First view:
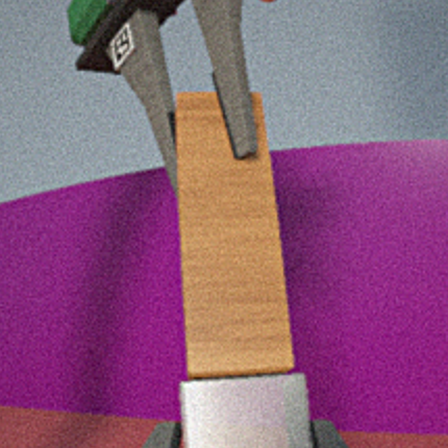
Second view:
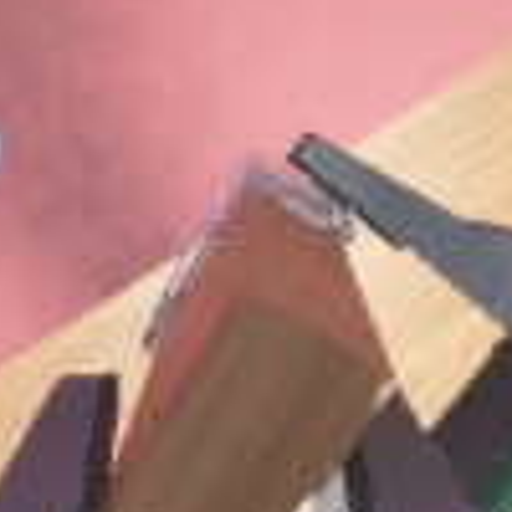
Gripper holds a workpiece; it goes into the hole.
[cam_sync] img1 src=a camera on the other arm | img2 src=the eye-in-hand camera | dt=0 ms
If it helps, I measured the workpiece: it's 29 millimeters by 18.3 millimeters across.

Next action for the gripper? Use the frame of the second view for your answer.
It's lined up and straight, so slide it straight in.

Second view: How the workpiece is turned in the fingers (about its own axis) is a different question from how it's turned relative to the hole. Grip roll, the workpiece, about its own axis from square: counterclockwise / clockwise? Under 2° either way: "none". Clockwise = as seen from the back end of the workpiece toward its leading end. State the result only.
clockwise
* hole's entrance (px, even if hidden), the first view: (239, 383)
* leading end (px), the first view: (238, 378)
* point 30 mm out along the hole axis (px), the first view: (230, 284)
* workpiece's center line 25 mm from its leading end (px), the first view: (231, 296)
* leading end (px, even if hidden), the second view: (252, 278)
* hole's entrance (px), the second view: (253, 277)
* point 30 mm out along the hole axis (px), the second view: (251, 313)
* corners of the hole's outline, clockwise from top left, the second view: (251, 179), (341, 234), (254, 372), (165, 318)
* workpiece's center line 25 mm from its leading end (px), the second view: (250, 307)
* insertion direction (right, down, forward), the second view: [0.05, -0.17, 0.98]
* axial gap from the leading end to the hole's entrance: 1 mm
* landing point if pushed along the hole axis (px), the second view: (252, 277)
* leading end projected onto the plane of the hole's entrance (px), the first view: (239, 383)
